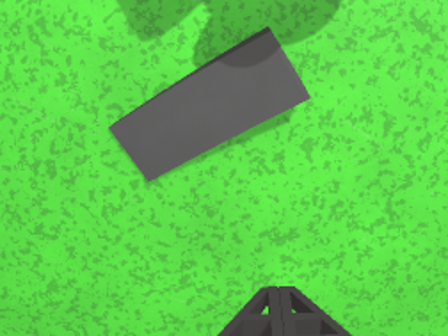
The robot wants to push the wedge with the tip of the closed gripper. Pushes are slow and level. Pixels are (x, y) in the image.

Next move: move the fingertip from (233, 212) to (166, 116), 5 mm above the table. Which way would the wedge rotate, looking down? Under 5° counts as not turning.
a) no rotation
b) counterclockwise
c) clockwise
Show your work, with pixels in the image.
In the image, it goes mostly up.
The center of mass is at (225, 96).
The push's line passes left of the center of mass.
Pushing up, left of the center of mass, turns it clockwise.
Answer: c
